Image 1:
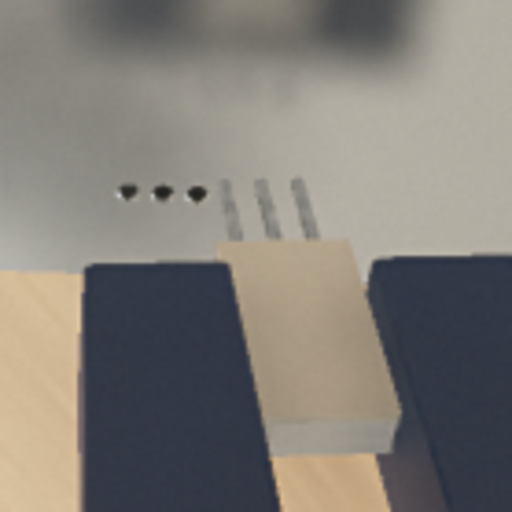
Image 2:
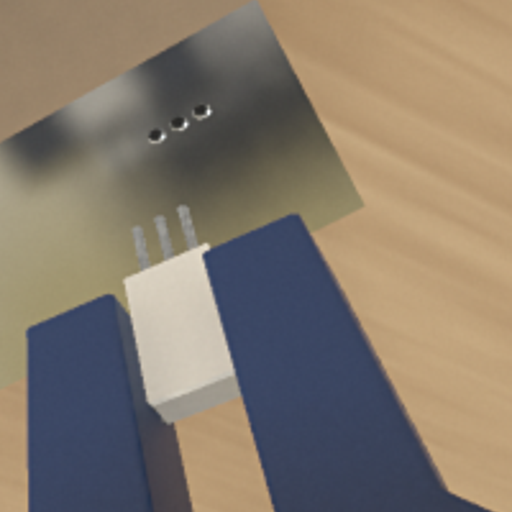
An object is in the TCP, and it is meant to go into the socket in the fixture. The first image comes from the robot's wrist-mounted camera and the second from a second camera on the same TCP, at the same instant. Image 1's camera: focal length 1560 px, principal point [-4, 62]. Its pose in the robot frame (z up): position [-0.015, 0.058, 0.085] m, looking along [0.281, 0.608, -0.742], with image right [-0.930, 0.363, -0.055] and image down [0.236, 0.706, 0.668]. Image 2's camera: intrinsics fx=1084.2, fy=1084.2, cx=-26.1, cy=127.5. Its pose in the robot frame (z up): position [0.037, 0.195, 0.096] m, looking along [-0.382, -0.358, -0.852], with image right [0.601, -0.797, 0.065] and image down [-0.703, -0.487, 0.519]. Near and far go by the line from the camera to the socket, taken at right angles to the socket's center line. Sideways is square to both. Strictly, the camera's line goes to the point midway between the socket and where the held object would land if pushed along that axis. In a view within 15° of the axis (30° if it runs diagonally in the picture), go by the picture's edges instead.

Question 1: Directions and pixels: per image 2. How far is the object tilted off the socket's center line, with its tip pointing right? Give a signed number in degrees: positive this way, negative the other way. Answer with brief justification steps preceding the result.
Tip at [159, 219]
20 mm back along its center line: [198, 377]
If it were straight, that would be at [217, 370]
The difference has a component of 20.4 px left
At about 11.8 px/mm, that's 20.4 / 11.8 = 1.7 mm
Its rear end leans asin(1.7 / 20) = 5° that way, so its tip points right
So: 5

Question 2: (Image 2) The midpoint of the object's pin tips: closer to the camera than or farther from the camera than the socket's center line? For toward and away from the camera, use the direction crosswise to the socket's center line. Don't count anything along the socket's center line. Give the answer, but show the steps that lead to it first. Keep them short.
Image 2: tip at [159, 219], socket at [178, 123]
Image 1: tip at [260, 183], socket at [162, 194]
Let g be the gap along the axis, d the offset away from image 2's camera, and s the offset to the right in image 2
s ≈ -5.4 mm
In image 2 it looks 8.0 mm out along the axis: 0.63 g + 0.78 d + 0.03 s = 8.0
In image 1 it looks -0.5 mm out along the axis: 0.67 g - 0.72 d - 0.18 s = -0.5
Solving: g = 4.8 mm, d = 6.6 mm
So: Farther

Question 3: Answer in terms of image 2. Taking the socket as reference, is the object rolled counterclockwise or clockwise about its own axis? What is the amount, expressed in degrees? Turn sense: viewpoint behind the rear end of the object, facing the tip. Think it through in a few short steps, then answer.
Across its tip, its midline runs from [132, 231] to [187, 207]
Matched to the socket, that would run from [132, 231] to [187, 207]
So it's rolled about 0°
So: 0°

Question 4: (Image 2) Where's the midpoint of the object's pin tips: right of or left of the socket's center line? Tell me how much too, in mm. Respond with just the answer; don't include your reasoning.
Left, 5.4 mm
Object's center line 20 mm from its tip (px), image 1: [317, 409]
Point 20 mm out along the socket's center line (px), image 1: [172, 403]
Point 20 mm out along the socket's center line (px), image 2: [240, 259]
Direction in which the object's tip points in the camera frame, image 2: [-0.03, -0.61, 0.79]
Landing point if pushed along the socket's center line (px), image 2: [148, 189]
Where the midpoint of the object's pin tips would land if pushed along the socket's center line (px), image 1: [255, 138]

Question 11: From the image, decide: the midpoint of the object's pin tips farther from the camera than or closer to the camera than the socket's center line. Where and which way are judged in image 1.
Closer
